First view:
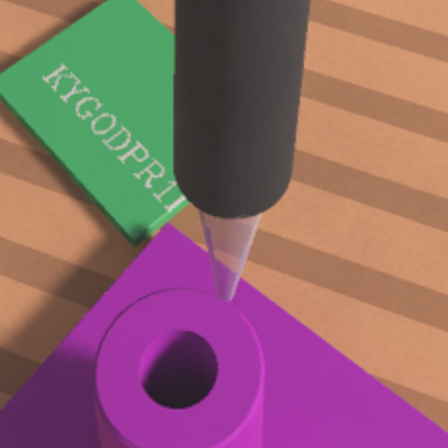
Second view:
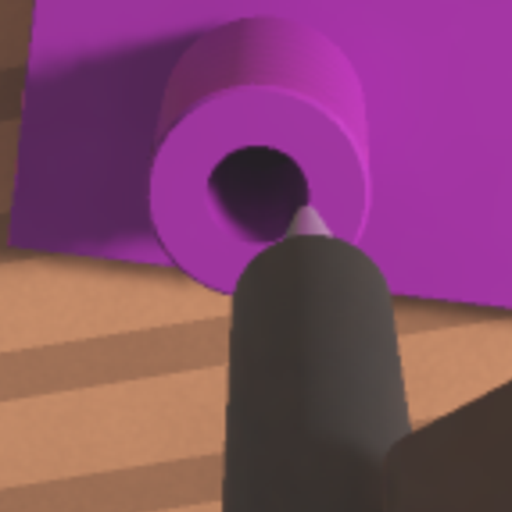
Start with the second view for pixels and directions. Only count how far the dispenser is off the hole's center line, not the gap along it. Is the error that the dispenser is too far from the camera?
No
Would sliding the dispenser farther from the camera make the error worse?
No
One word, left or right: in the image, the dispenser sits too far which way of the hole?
right
